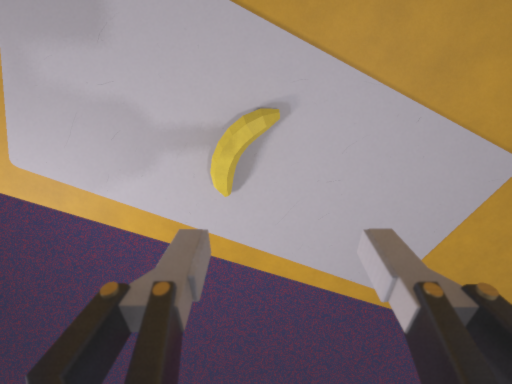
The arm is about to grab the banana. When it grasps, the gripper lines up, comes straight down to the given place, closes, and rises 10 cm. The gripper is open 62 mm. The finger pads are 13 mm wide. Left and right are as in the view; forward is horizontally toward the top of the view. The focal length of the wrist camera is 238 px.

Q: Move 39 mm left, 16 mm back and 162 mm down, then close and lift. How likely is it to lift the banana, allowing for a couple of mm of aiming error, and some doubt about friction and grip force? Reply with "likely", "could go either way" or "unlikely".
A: unlikely

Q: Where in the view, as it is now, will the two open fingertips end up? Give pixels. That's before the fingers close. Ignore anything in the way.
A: [202, 148] and [261, 148]

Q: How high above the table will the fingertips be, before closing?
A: 19 mm

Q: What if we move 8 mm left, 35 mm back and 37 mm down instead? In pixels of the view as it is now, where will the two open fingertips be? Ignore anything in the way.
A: [212, 244] and [312, 244]

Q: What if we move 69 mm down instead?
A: [227, 171] and [320, 171]

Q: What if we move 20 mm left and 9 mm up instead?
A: [153, 255] and [313, 255]

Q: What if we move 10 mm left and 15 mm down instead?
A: [195, 219] and [327, 219]

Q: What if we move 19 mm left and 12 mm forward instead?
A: [158, 217] and [315, 217]

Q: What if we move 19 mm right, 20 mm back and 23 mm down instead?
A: [256, 241] and [371, 241]

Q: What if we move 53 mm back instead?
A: [219, 317] and [337, 318]

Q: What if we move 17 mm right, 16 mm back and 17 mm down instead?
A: [251, 243] and [373, 243]
